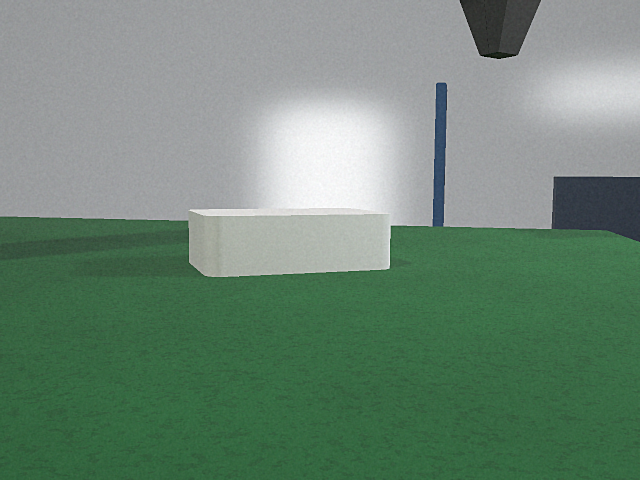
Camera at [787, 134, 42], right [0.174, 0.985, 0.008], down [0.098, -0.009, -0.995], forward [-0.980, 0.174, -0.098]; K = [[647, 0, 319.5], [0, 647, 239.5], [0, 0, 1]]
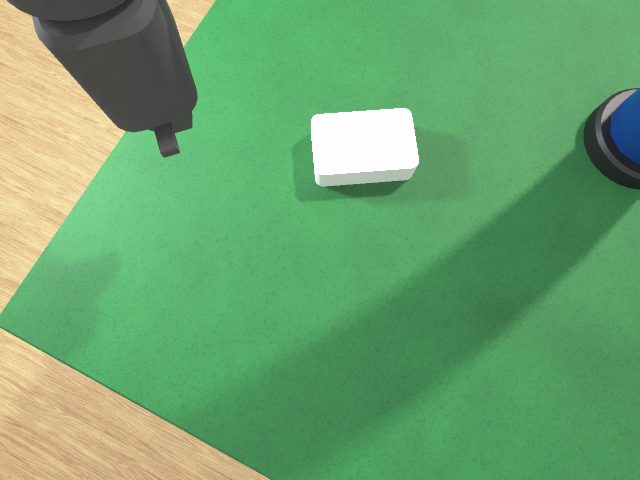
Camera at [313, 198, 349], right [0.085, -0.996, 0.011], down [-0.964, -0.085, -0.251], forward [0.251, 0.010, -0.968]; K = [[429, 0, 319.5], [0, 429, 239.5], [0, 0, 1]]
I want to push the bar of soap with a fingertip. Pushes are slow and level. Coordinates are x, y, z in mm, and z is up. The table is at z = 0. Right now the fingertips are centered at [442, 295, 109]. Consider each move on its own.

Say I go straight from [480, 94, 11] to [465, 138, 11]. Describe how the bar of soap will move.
It slides, and turns clockwise by about 15° (seen from above).

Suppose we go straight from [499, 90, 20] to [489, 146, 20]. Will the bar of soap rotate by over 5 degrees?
No.

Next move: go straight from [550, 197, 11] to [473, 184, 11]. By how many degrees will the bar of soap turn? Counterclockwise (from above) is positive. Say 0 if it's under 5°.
34

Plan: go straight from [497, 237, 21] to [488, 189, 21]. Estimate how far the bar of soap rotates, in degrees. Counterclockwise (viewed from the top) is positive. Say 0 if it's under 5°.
0

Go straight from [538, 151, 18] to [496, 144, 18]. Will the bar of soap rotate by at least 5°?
Yes

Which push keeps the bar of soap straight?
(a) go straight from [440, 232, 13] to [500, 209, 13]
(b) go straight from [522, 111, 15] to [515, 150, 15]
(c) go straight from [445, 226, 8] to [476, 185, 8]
(c)

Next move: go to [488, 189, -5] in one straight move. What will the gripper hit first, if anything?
The bar of soap

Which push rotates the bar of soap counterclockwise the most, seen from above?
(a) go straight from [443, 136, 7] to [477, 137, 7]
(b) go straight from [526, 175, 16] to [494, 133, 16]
(a)

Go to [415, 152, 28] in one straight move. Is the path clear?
Yes.

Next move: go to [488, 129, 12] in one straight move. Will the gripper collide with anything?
Yes.
